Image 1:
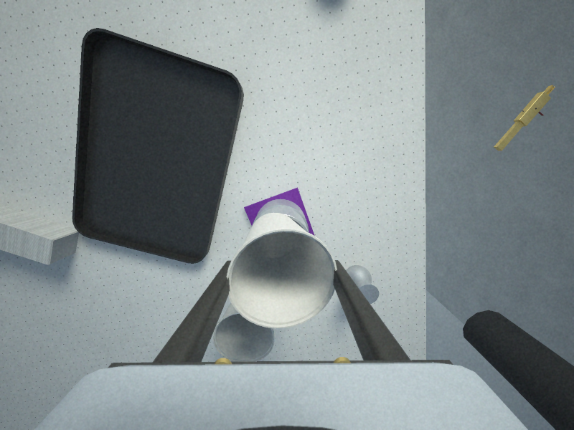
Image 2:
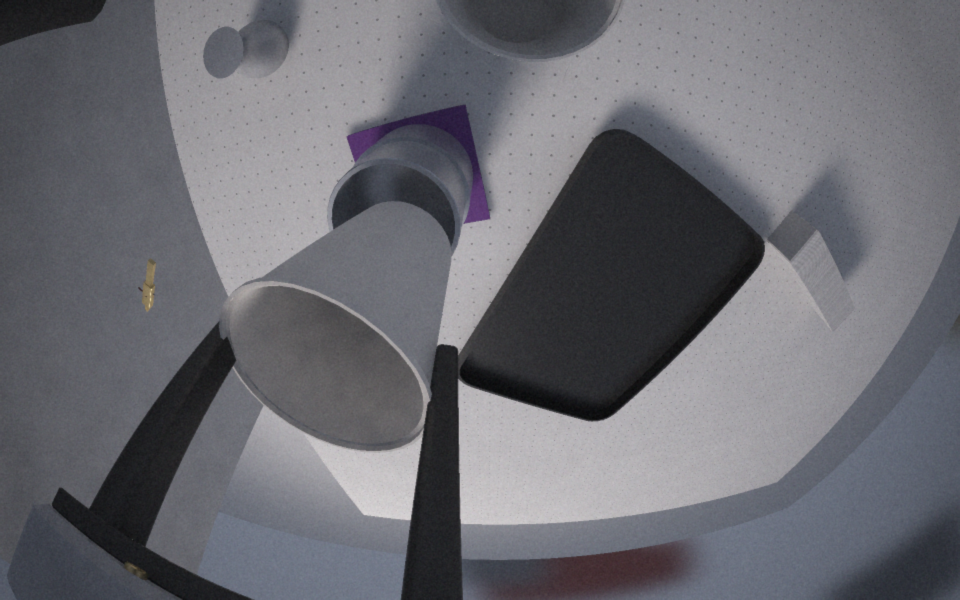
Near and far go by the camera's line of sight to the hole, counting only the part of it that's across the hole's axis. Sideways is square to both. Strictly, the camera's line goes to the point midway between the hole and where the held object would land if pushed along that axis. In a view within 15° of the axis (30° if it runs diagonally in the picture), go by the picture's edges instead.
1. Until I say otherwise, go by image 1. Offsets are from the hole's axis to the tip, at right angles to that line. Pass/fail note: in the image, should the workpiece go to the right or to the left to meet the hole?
To the right

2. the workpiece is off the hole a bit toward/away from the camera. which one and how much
toward, 8.9 mm

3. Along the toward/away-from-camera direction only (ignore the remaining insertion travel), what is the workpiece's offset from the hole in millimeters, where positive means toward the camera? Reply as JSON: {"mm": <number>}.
{"mm": 8.9}

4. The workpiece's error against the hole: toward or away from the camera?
Toward

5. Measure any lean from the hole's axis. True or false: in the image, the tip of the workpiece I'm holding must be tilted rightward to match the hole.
True

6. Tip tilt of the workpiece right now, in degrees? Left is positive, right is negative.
+7°
